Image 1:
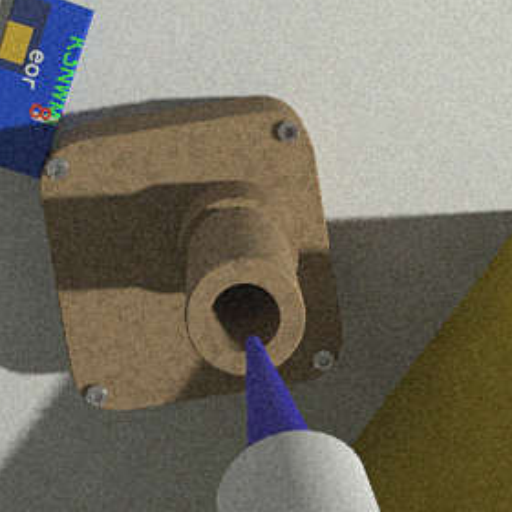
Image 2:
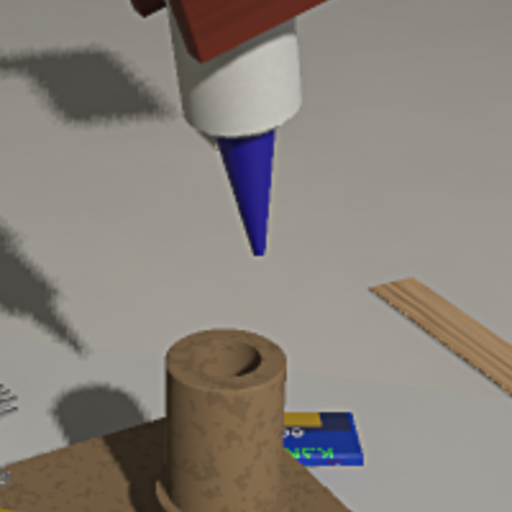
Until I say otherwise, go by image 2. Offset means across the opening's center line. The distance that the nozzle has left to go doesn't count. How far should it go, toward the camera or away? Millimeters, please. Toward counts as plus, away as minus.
+2.0 mm

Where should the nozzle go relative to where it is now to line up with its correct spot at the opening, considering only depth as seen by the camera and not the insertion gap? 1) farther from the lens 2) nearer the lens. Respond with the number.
2

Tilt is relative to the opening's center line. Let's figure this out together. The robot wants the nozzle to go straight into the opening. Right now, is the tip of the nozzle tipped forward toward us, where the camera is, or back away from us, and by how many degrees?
Back away from us, 10.1 degrees.

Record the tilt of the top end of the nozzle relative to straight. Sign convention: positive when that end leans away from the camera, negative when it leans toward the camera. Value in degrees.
-10.1°

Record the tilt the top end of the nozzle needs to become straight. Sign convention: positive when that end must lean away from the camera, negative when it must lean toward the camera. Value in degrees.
10.1°

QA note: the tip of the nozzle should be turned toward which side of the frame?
Left

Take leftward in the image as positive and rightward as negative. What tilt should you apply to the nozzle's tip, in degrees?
7.2°

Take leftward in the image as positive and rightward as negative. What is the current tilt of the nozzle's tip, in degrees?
-7.2°

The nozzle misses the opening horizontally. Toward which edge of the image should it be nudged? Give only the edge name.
left

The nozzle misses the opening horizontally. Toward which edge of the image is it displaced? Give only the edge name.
right

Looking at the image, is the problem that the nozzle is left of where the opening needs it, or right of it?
It's right of it.
